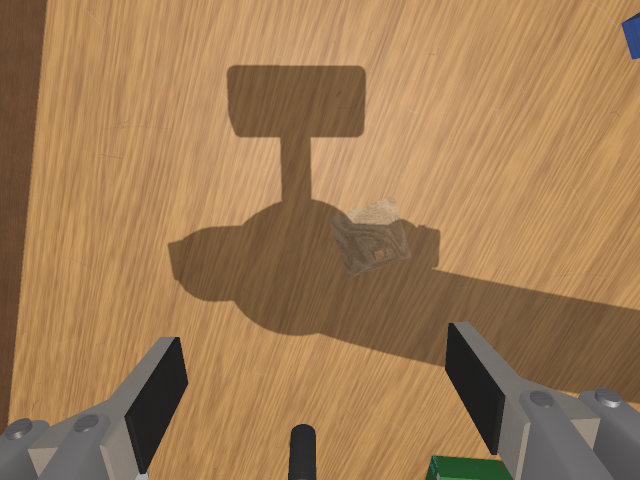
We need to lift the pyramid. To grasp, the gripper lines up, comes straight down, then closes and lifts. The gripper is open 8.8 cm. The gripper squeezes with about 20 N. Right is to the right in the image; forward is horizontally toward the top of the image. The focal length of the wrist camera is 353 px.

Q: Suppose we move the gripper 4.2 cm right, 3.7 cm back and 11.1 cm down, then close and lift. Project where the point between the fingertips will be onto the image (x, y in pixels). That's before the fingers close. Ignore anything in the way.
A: (375, 297)

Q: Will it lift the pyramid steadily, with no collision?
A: No
